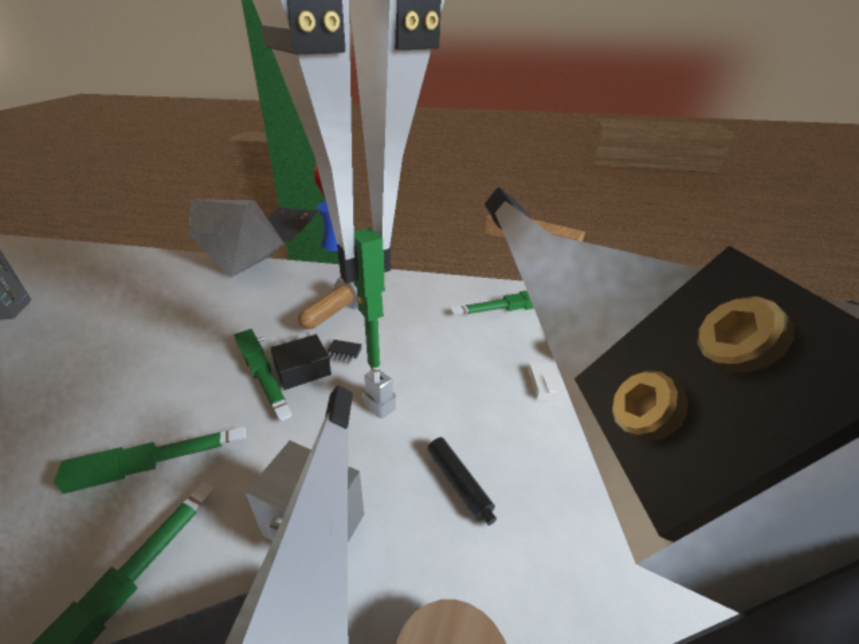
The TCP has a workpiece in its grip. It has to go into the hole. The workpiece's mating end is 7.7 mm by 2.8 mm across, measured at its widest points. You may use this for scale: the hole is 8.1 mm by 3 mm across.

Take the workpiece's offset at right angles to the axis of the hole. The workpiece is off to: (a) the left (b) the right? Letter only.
a
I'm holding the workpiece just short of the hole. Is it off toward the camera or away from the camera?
It's off toward the camera.
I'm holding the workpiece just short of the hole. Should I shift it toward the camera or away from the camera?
I should shift it away from the camera.
